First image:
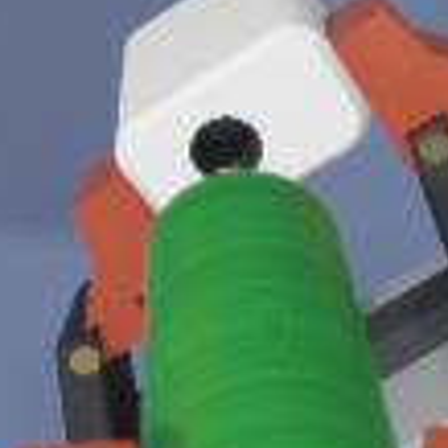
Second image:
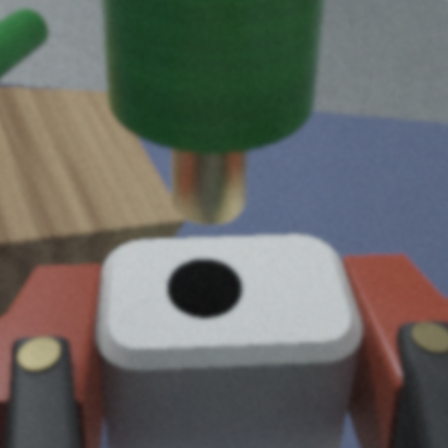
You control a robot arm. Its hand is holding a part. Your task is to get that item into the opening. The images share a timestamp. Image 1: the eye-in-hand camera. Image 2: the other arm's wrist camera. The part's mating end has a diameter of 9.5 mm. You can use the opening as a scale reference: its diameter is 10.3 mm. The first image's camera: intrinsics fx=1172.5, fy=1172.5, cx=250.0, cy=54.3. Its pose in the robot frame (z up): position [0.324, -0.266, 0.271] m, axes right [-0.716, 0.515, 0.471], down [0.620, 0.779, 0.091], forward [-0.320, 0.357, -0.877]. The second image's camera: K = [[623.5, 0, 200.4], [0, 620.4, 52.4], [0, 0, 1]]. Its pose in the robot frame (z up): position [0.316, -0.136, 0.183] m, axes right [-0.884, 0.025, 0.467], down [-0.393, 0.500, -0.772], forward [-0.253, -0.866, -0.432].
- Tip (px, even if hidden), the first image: [235, 198]
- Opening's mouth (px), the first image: [226, 150]
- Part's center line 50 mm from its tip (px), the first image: [266, 439]
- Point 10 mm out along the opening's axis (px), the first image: [230, 180]
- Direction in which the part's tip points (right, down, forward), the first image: [-0.07, -0.33, 0.94]
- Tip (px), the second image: [208, 200]
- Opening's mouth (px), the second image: [204, 286]
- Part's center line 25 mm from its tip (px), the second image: [212, 24]
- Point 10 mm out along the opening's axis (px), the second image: [205, 233]
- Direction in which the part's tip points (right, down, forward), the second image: [-0.01, 0.88, 0.47]
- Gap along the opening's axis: 15.7 mm
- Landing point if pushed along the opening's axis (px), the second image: [207, 287]
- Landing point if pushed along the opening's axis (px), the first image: [228, 149]
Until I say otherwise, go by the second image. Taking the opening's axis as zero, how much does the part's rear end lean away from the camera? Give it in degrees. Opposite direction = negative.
0.0
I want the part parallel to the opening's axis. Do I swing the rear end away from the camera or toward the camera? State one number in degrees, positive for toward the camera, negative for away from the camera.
0.0
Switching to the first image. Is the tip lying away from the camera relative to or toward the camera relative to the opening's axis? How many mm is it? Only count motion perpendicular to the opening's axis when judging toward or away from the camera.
Toward, 0.1 mm
